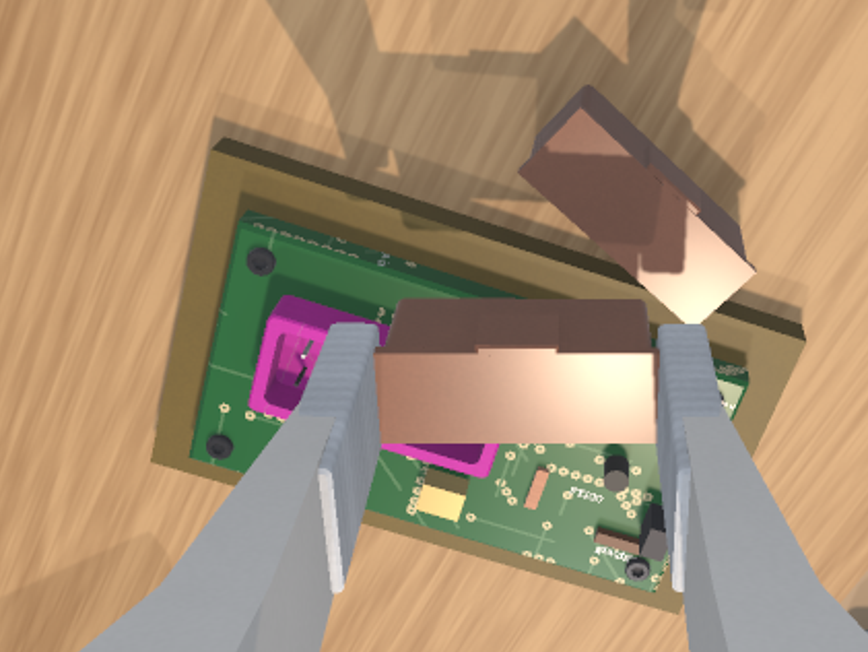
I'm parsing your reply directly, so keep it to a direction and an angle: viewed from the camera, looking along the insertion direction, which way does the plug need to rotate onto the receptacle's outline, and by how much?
clockwise 18°
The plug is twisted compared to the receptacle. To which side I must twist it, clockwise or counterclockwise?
Clockwise
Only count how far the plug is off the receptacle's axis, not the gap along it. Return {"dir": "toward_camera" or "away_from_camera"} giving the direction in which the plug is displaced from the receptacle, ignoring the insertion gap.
{"dir": "toward_camera"}
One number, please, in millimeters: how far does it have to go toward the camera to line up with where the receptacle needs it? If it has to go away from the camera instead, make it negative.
-25.7 mm
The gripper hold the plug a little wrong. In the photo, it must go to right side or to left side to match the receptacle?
Left side
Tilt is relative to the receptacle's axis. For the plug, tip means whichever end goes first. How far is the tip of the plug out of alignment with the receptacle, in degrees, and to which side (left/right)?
3 degrees, left
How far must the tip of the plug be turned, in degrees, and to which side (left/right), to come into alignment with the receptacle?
3 degrees, right
